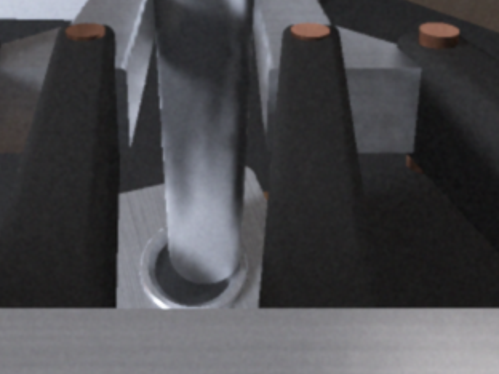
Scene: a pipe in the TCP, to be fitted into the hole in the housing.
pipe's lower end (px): (205, 250)
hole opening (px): (194, 264)
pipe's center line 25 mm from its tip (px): (205, 183)
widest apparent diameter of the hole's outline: 79 px
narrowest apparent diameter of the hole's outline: 70 px
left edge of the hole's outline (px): (154, 262)
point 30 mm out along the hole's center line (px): (196, 180)
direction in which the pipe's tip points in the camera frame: [-0.01, 0.75, 0.66]
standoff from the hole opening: 0 mm
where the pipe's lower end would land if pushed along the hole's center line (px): (205, 251)
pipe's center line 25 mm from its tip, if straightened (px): (208, 182)
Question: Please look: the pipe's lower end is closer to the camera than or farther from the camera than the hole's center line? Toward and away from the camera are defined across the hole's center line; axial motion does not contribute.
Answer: farther
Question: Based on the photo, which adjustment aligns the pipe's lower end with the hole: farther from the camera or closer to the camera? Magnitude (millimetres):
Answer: 3 mm closer
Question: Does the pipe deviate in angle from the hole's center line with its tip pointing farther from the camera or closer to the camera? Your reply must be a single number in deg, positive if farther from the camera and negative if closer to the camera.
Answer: 1
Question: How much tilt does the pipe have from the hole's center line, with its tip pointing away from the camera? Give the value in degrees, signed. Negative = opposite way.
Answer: 1
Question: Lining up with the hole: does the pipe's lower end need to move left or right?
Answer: left
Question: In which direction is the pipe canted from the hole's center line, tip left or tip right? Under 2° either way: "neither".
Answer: neither
